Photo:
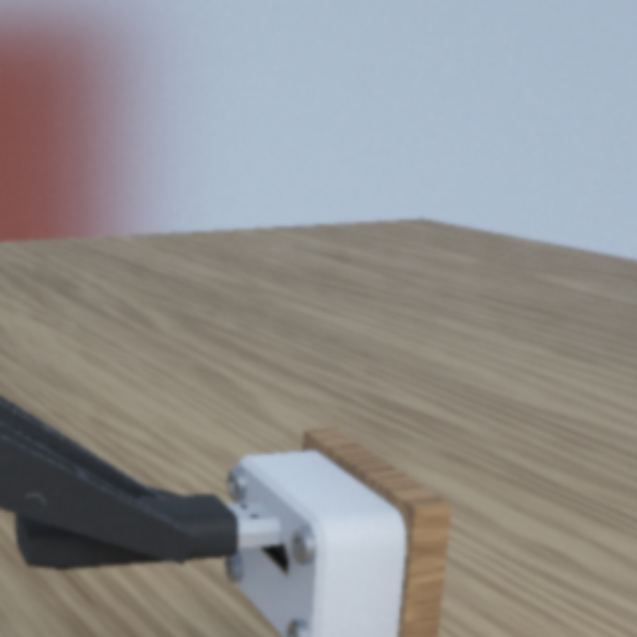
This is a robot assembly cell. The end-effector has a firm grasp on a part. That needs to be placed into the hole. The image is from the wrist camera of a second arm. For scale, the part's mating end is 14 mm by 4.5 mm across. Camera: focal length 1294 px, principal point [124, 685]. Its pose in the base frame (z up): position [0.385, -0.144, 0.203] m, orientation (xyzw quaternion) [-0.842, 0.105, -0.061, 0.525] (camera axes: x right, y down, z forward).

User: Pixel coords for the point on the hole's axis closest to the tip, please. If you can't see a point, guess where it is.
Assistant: [274, 549]

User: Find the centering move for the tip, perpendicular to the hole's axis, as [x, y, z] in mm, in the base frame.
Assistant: [0.0, -3.1, -4.6]

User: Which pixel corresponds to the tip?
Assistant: [269, 521]

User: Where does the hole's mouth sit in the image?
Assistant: [275, 549]

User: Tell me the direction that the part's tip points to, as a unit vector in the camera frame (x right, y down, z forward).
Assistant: [0.97, -0.10, 0.22]

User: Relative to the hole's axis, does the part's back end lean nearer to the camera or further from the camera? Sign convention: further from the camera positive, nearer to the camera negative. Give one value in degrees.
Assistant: 0

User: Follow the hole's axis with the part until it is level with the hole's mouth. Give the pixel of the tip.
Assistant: [270, 521]

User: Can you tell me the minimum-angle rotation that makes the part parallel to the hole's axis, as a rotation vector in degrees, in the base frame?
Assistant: [0, -1, 0]

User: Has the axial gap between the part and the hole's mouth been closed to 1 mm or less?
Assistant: Yes

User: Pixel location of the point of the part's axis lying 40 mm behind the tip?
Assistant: [65, 535]

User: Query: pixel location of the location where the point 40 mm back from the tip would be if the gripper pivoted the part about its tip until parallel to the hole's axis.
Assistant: [65, 539]
